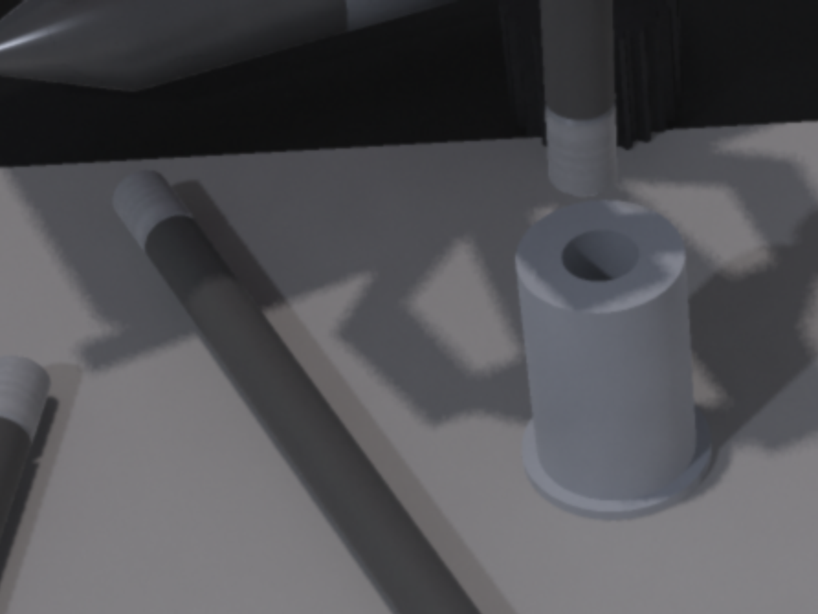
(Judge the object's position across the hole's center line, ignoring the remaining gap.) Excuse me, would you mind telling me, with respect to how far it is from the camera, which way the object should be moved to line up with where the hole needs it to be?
Nearer the camera
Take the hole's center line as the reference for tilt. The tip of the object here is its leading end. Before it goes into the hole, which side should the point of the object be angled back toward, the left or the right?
It should be angled back toward the right.
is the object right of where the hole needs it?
no
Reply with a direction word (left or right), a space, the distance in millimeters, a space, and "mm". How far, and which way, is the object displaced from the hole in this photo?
left 1 mm
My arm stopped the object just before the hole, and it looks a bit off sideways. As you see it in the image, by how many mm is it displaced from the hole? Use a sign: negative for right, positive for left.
+1 mm
